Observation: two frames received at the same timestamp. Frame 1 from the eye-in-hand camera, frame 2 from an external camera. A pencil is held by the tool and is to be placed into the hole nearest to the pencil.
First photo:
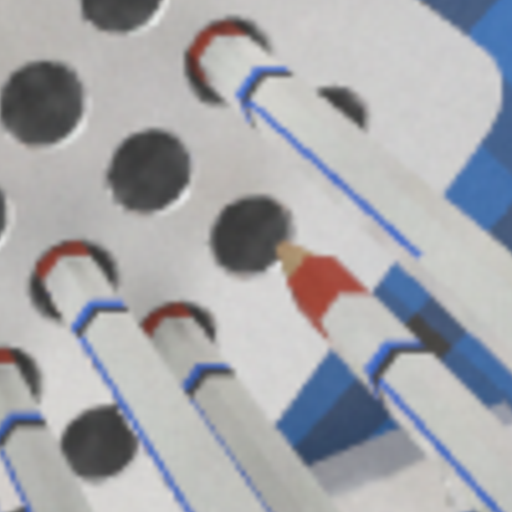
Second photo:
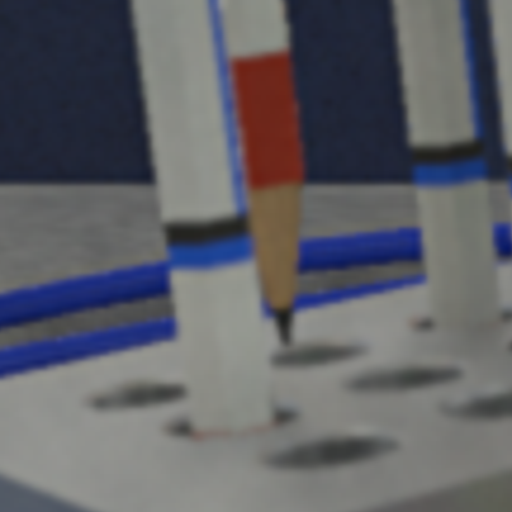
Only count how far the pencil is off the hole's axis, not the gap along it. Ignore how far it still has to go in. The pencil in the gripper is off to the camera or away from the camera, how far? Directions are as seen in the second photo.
Away from the camera, 1 mm.
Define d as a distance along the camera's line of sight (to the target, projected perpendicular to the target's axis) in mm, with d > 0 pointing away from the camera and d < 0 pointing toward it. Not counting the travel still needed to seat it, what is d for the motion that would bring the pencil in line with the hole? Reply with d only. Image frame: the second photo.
-1
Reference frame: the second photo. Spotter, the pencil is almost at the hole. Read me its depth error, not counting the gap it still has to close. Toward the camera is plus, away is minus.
-1 mm
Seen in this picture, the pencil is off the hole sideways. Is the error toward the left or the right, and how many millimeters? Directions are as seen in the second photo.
Toward the left, 2 mm
